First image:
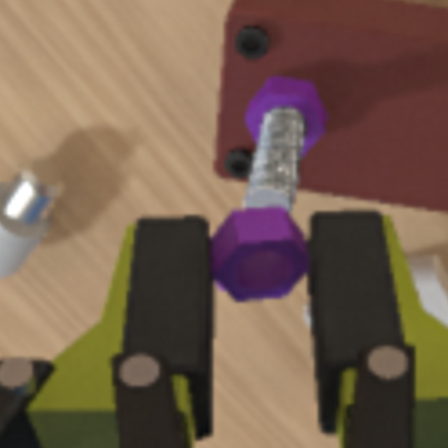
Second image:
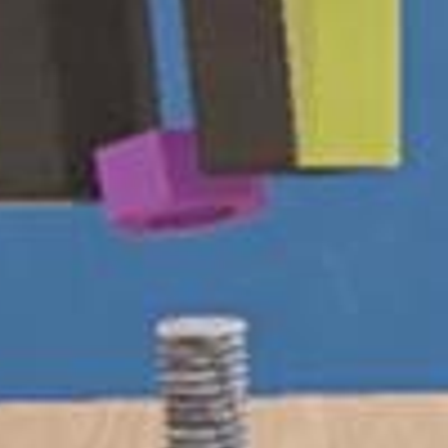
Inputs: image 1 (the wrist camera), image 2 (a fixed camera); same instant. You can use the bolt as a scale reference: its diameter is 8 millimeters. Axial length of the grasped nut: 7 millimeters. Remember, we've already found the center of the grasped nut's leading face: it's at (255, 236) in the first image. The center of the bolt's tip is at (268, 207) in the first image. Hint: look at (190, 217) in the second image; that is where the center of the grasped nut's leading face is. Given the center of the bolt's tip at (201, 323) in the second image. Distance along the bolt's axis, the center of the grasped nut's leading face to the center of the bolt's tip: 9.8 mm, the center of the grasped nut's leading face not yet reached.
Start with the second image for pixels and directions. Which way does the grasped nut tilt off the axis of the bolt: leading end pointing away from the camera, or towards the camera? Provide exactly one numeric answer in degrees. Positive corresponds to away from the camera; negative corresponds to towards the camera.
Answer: -18

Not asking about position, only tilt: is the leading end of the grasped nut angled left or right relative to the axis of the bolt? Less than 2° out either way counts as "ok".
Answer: right

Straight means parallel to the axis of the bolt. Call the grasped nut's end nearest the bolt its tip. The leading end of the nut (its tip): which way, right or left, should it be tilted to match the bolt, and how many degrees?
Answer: Left, 8°
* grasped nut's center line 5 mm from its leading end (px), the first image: (261, 262)
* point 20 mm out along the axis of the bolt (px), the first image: (250, 292)
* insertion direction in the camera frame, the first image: [0.12, -0.58, 0.81]
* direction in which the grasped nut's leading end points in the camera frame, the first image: [-0.18, -0.69, 0.70]
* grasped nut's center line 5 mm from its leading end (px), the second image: (180, 163)
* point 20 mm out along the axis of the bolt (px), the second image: (191, 102)
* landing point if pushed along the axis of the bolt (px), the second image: (195, 326)
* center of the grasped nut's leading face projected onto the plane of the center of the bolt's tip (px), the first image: (263, 197)
